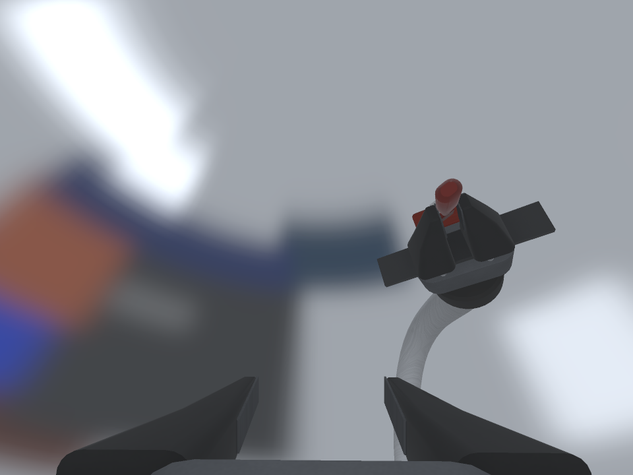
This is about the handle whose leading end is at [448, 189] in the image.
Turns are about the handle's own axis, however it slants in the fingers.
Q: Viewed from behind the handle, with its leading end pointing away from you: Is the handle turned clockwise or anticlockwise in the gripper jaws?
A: Clockwise
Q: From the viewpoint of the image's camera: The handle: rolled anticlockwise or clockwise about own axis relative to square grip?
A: Anticlockwise
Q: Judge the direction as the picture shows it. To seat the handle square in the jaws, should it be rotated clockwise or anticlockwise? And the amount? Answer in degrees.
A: 18° clockwise
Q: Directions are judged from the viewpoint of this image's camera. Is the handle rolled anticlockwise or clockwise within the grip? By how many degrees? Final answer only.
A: 18° anticlockwise
